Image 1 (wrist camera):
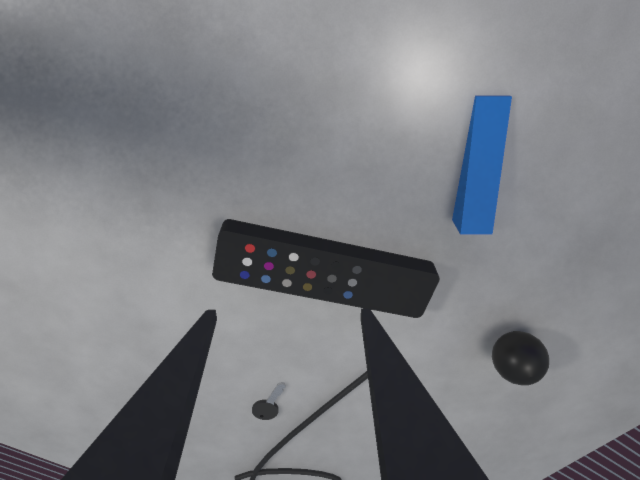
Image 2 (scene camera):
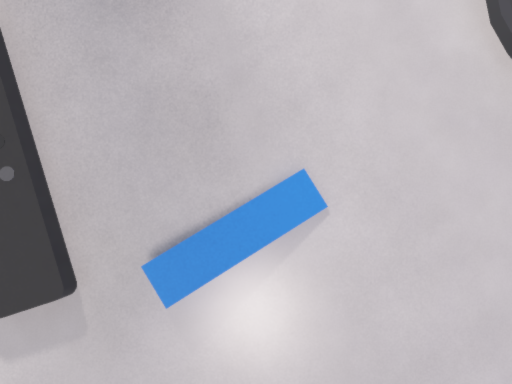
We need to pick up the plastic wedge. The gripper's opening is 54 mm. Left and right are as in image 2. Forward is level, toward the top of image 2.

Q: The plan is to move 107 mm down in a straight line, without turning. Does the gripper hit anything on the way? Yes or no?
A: No
